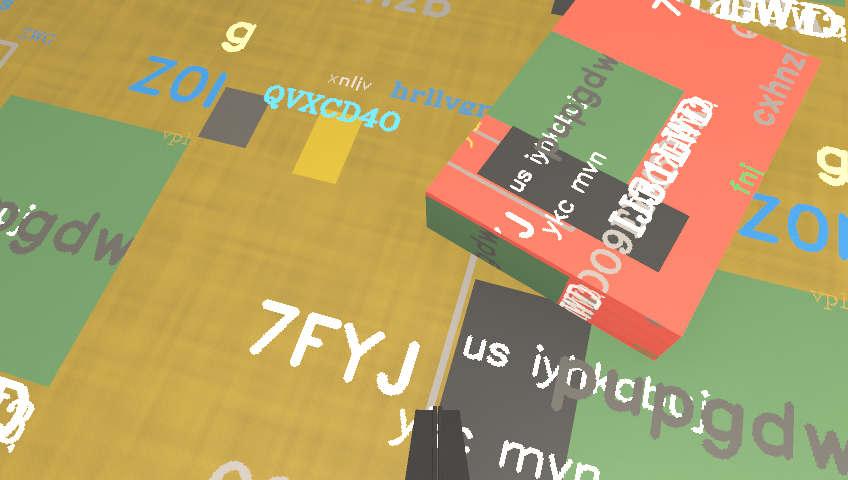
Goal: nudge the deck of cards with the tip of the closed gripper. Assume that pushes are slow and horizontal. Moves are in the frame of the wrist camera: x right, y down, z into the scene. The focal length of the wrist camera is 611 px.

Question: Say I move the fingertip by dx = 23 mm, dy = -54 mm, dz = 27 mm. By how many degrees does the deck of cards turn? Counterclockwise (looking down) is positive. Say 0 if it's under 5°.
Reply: -14
